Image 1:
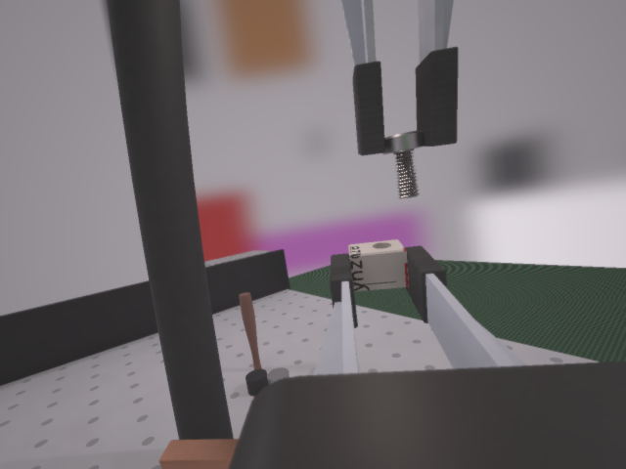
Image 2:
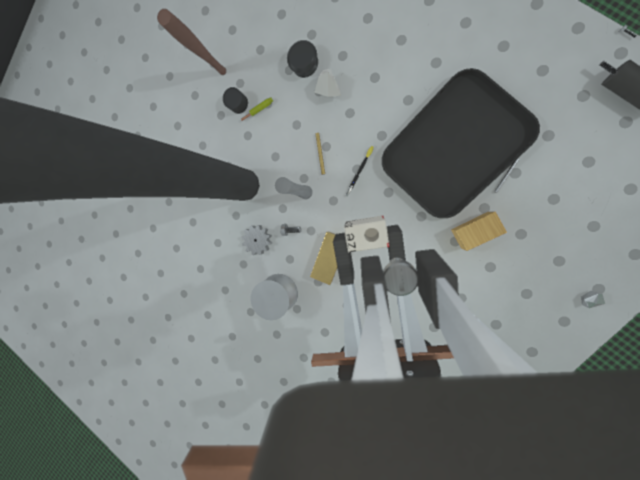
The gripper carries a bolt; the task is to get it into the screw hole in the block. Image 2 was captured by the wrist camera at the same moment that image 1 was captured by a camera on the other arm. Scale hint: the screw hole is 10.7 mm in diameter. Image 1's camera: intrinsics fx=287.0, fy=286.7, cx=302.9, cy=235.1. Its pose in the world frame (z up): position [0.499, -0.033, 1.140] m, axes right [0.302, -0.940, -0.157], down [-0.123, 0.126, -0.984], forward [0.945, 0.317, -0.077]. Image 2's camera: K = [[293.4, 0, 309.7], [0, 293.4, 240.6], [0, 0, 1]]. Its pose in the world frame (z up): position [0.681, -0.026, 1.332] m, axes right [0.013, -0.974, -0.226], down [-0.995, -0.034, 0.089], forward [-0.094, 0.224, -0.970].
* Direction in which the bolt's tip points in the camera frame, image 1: [0.18, 0.96, 0.19]
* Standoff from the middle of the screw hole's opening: 28 mm
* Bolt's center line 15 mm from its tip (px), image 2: [398, 272]
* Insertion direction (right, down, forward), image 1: [0.15, 0.96, 0.25]
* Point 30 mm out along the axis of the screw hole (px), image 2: [373, 246]

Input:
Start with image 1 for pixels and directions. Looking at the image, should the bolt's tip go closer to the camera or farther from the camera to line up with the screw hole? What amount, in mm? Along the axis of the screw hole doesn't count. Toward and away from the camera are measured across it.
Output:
12 mm farther

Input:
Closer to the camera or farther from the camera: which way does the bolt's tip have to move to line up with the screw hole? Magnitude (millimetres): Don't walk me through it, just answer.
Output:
12 mm farther

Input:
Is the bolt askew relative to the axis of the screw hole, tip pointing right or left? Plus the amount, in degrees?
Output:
3 degrees right
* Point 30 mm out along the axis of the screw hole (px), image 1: [377, 193]

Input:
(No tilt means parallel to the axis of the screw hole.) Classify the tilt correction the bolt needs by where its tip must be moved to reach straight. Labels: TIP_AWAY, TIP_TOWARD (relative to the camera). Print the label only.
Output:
TIP_AWAY

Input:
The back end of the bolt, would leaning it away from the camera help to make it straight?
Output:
No
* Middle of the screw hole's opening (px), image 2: [371, 235]
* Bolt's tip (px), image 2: [396, 264]
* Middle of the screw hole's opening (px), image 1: [381, 245]
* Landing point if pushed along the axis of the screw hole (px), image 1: [411, 251]
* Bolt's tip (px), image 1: [408, 196]
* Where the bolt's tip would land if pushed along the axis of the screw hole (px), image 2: [392, 251]

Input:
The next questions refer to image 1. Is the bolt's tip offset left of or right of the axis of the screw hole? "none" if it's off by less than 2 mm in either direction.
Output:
Right

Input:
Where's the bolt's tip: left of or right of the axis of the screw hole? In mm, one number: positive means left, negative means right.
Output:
-15

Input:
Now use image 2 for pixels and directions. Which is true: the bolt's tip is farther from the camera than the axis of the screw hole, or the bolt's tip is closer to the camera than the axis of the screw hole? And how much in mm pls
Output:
16 mm farther

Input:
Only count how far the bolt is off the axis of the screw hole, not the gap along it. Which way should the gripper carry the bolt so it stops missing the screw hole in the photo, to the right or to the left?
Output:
It should carry it to the left.
